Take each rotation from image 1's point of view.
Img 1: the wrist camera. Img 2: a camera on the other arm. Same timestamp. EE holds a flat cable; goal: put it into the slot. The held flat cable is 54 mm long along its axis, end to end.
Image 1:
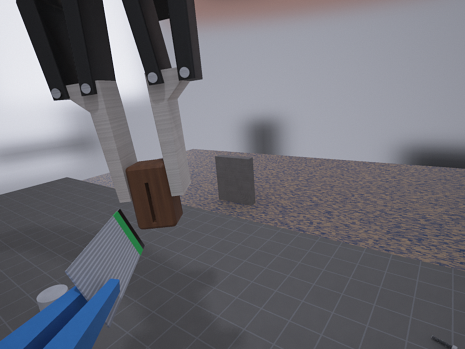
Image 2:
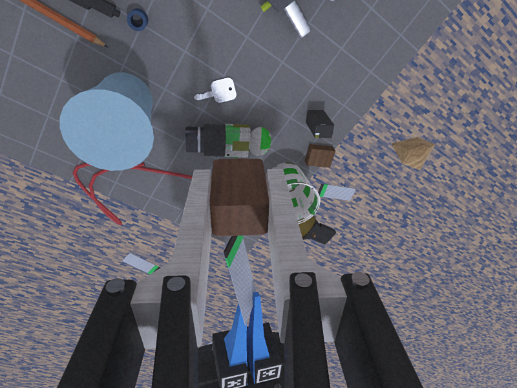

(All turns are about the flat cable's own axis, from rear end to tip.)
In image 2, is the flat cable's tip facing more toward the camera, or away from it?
Toward
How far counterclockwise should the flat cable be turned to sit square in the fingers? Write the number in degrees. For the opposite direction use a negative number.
-32
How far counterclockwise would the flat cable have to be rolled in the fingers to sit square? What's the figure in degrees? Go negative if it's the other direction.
-32
